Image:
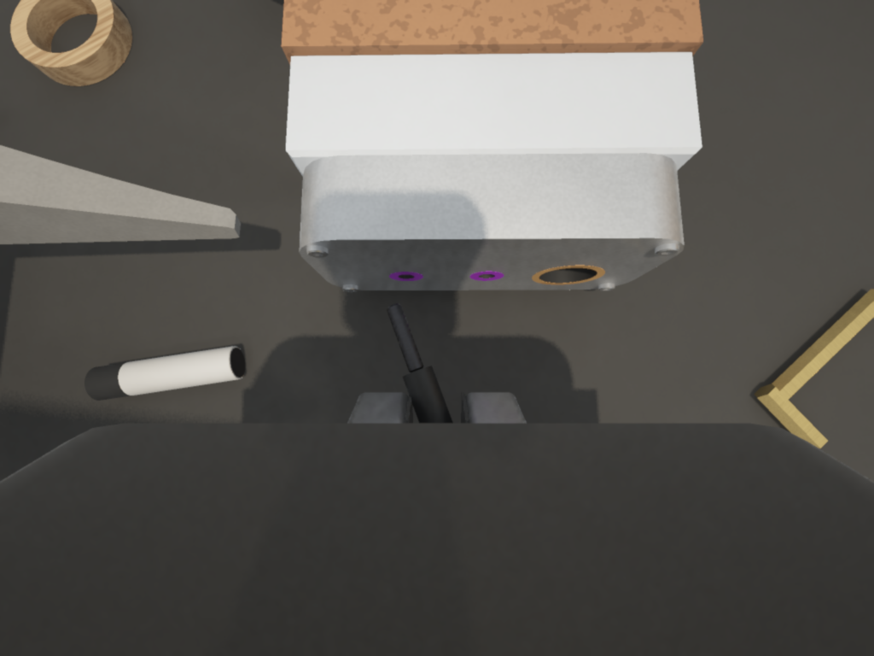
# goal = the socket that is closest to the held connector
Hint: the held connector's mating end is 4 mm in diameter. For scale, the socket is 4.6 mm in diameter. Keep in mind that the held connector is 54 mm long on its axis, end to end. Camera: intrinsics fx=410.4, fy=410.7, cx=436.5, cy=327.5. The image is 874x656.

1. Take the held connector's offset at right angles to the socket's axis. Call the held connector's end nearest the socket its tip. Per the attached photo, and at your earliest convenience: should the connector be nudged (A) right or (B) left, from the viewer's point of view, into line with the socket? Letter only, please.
A
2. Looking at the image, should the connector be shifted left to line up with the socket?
No
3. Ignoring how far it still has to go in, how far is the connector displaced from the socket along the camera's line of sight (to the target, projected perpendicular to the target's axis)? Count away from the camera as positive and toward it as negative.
-6.6 mm
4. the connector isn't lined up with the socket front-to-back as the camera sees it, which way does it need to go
back, away from the camera
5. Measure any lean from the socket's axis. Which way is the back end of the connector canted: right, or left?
It's canted right.
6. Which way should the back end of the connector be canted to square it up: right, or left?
It should be canted left.
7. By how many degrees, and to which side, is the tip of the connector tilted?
20.4° to the left
